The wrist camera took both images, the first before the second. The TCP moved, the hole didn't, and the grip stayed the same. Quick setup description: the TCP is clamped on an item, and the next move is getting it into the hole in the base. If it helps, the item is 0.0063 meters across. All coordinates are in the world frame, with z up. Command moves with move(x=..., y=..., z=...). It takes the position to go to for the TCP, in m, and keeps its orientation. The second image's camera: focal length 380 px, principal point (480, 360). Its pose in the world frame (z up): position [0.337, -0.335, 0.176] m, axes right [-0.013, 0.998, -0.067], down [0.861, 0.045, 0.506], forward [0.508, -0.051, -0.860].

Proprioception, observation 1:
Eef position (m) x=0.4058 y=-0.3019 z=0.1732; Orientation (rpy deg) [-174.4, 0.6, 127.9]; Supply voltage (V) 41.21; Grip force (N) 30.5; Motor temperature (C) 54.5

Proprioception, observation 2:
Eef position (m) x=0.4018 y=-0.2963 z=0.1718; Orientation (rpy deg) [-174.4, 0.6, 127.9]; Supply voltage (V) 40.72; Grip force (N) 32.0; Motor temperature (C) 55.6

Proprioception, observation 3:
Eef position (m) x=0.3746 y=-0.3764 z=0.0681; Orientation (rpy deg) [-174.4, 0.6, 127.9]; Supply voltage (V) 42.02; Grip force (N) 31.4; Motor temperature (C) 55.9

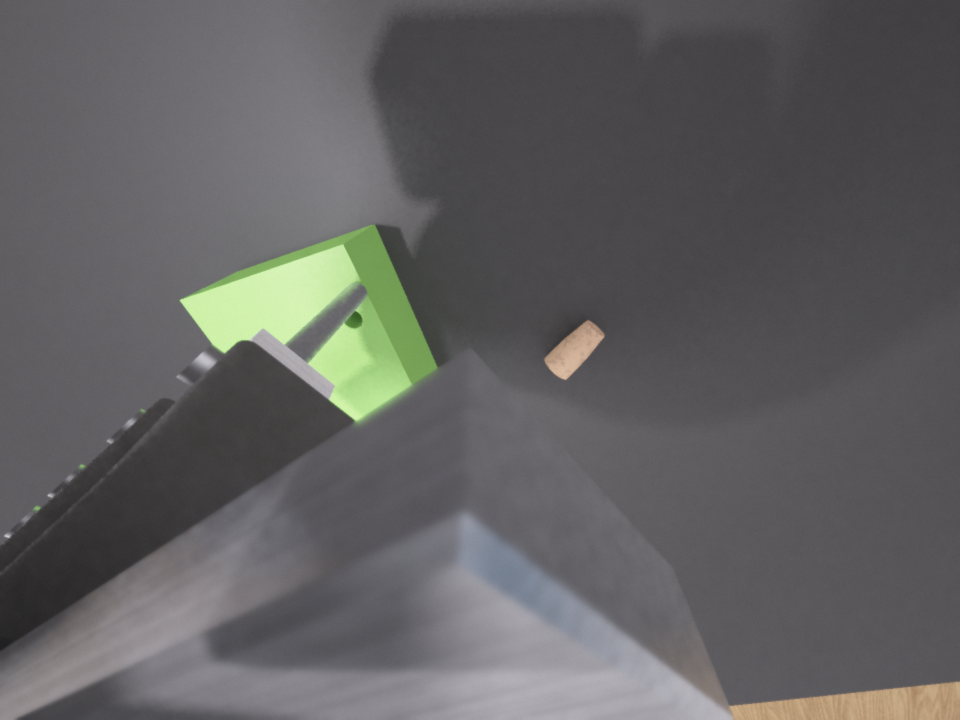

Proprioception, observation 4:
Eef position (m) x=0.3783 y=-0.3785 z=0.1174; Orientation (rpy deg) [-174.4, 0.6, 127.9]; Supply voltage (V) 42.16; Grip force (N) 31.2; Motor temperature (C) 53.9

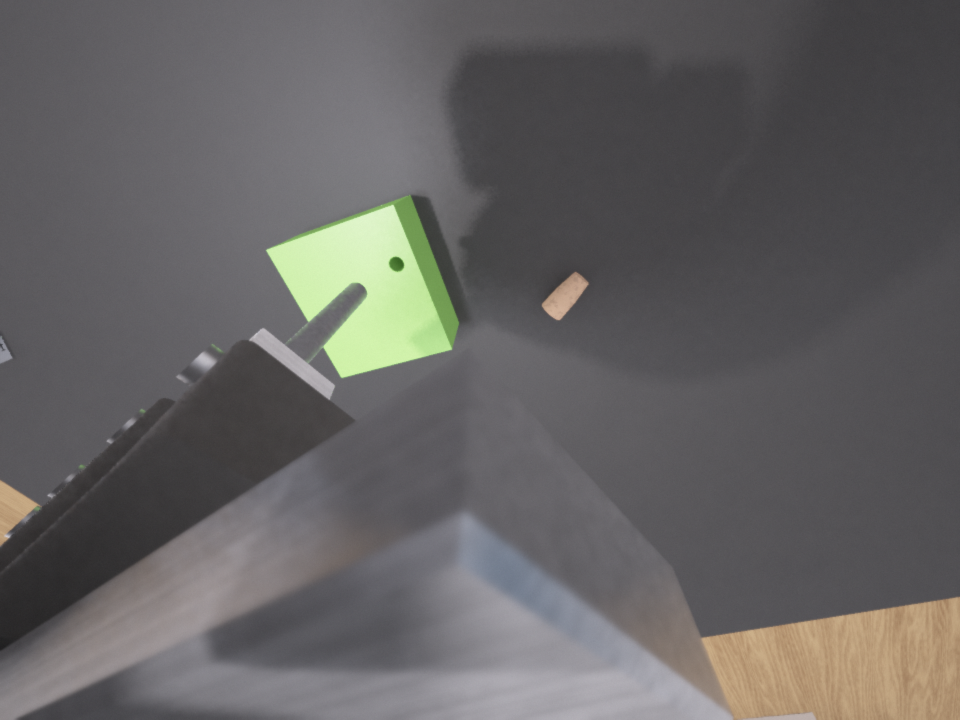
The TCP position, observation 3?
x=0.3746 y=-0.3764 z=0.0681

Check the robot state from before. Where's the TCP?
x=0.3783 y=-0.3785 z=0.1174

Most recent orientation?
[-174.4, 0.6, 127.9]

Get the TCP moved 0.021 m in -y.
move(x=0.3783, y=-0.3995, z=0.1174)
